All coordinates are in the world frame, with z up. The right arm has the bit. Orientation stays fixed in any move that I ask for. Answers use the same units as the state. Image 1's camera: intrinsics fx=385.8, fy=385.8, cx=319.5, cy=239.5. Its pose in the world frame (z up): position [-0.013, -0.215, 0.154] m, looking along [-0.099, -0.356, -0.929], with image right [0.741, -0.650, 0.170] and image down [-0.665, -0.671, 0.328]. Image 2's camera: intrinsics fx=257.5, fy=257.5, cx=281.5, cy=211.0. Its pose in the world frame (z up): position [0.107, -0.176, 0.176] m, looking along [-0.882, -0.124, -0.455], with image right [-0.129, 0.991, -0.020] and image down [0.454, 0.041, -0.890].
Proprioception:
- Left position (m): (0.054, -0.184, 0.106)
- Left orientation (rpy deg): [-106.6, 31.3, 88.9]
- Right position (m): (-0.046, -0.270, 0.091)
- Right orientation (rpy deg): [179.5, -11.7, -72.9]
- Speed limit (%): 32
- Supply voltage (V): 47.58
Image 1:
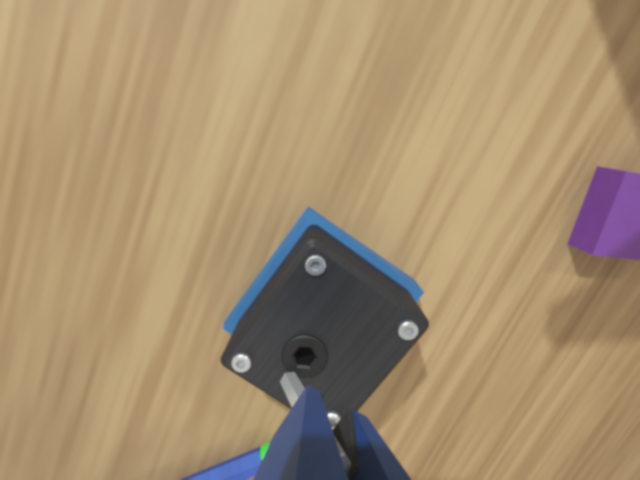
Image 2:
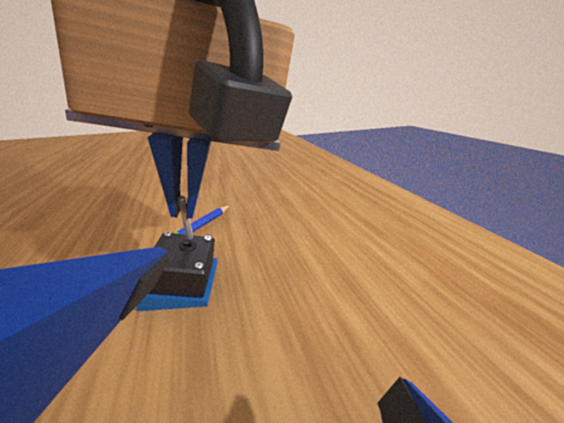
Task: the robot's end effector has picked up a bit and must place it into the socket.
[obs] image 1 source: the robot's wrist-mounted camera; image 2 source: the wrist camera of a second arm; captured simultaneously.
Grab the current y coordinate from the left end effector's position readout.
-0.184 m

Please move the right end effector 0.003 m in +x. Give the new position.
(-0.043, -0.270, 0.091)

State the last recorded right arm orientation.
[179.5, -11.7, -72.9]
